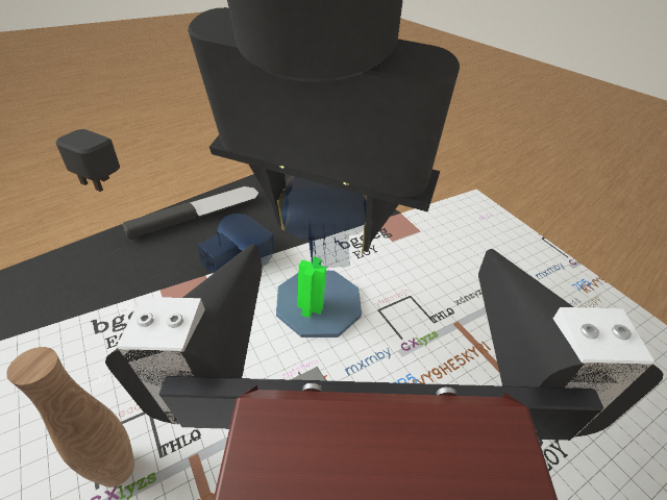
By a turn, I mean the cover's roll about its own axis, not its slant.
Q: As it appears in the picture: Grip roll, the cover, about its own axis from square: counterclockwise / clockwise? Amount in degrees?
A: Counterclockwise, 20.3°
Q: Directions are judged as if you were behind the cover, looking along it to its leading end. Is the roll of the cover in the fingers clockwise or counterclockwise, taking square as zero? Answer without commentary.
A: Counterclockwise
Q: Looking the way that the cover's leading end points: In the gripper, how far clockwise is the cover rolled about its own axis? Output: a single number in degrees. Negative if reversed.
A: -20.3
